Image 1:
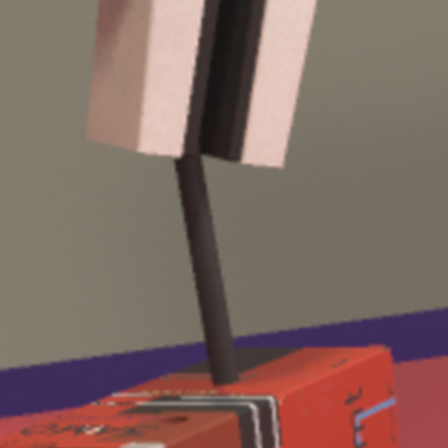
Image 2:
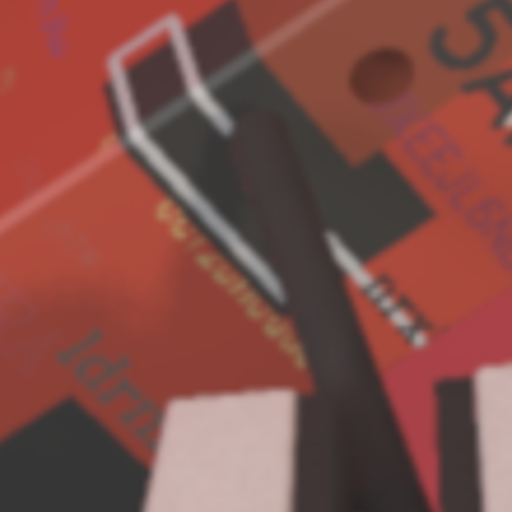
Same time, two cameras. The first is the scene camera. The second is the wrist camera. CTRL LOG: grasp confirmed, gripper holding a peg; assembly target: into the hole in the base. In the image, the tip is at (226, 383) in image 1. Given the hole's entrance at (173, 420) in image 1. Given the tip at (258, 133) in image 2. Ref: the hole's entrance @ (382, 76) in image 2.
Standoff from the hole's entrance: 4 mm
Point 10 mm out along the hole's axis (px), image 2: (418, 155)
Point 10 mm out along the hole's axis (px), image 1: (165, 353)
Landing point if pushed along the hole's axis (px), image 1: (228, 407)
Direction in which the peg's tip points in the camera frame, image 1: [0.18, 0.97, 0.13]
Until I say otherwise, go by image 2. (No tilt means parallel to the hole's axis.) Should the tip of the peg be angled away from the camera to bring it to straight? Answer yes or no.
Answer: yes
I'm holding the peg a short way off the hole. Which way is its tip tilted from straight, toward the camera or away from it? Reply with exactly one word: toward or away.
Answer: toward
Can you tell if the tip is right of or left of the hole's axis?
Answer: Left
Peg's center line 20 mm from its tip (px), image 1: (203, 250)
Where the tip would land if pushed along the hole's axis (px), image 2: (247, 104)
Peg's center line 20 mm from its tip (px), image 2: (330, 333)
